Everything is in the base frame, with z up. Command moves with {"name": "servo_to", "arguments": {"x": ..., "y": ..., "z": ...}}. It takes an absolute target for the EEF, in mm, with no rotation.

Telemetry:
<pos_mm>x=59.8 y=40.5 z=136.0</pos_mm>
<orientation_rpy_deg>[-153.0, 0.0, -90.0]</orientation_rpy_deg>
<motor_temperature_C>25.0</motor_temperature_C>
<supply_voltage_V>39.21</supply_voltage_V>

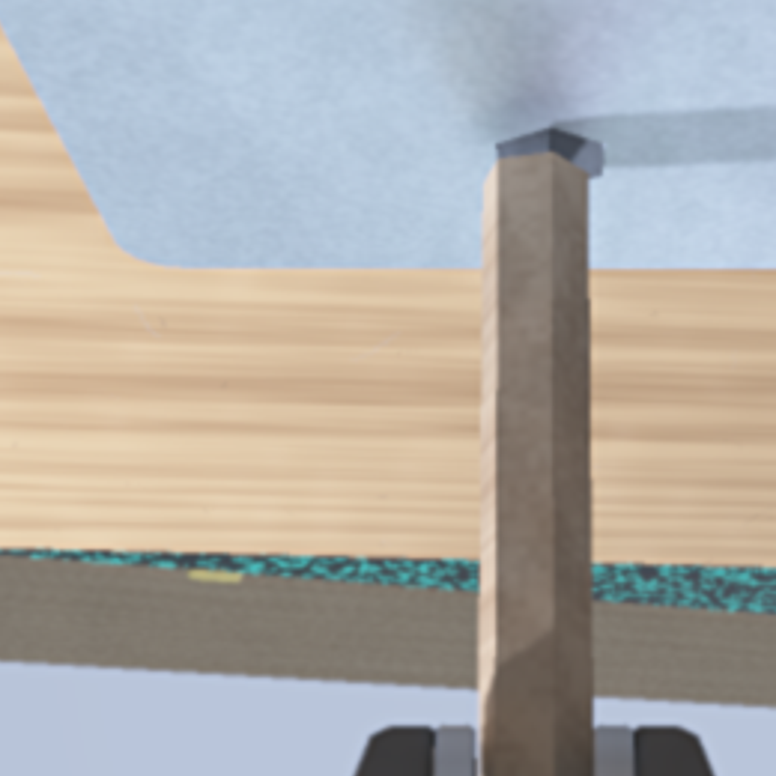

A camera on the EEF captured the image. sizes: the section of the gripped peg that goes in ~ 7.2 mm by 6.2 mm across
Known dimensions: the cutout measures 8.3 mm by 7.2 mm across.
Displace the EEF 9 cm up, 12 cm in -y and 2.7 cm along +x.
{"name": "servo_to", "arguments": {"x": 86.8, "y": -79.5, "z": 226.0}}
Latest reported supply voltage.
39.21 V
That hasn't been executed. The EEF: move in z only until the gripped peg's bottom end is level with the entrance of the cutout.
{"name": "servo_to", "arguments": {"x": 59.8, "y": 40.5, "z": 133.6}}
